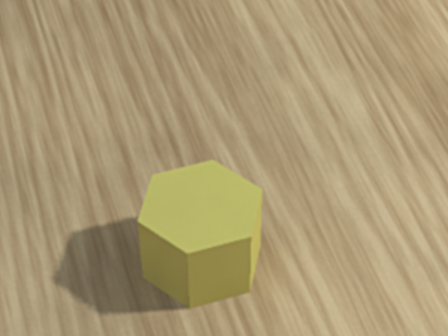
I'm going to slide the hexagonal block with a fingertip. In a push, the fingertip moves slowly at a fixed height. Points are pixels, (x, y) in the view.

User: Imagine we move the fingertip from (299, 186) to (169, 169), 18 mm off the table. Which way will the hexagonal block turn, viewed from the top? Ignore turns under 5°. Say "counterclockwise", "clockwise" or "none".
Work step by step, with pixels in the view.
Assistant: In the view, it goes mostly left.
The center of mass is at (201, 233). Projected to the push's height, it's at (201, 217).
The push's line passes above the center of mass.
Pushing left, above the center of mass, turns it counterclockwise.
Answer: counterclockwise
